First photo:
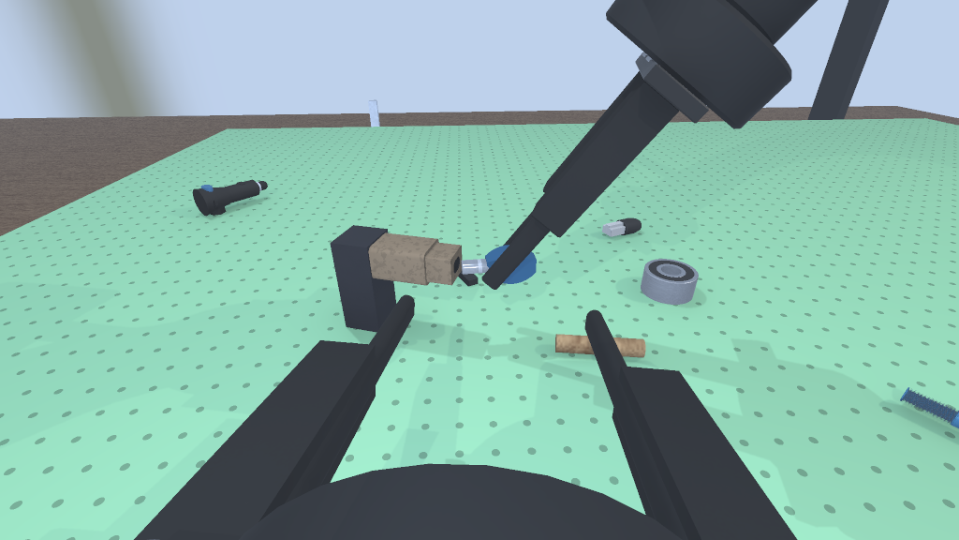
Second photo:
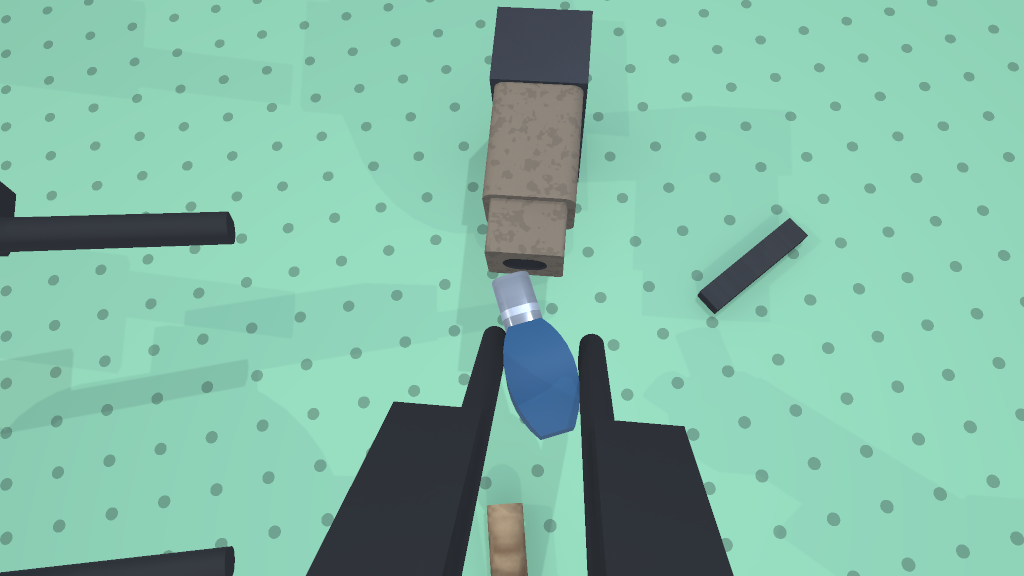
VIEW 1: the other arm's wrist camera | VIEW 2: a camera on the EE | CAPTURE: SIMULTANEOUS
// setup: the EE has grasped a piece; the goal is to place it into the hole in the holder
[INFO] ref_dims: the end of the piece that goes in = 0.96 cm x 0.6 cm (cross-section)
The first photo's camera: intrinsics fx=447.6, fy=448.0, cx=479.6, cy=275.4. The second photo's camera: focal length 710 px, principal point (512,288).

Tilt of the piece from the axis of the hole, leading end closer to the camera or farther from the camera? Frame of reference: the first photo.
Closer

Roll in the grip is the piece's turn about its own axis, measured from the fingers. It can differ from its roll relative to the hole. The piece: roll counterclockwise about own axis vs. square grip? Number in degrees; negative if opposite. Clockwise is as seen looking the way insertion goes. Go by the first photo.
0

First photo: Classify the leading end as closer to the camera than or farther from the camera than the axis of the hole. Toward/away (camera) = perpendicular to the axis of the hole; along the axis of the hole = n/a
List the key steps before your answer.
The first photo: leading end at (461,267), hole at (456,264)
The second photo: leading end at (509,277), hole at (524,264)
Let g be the gap along the axis, d the offset away from the first photo's camera, and s the offset downward in the first photo
s ≈ 0.9 mm
In the first photo it looks 2.9 mm out along the axis: 0.96 g + 0.29 d = 2.9
In the second photo it looks -3.5 mm across the axis (right is positive): 0.89 d - 0.45 s = -3.5
Solving: g = 4.1 mm, d = -3.5 mm
=> Closer
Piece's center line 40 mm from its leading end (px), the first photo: (534,262)
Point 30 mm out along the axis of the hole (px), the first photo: (510,271)
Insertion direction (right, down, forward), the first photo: [-0.96, -0.13, 0.23]
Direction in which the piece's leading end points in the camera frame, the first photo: [-0.99, 0.06, -0.08]
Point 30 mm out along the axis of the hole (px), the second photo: (514,381)
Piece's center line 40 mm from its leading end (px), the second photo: (557,432)
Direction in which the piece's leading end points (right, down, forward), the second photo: [-0.28, -0.91, 0.31]
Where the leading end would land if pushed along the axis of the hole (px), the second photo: (511,262)
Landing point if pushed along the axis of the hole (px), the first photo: (454,266)
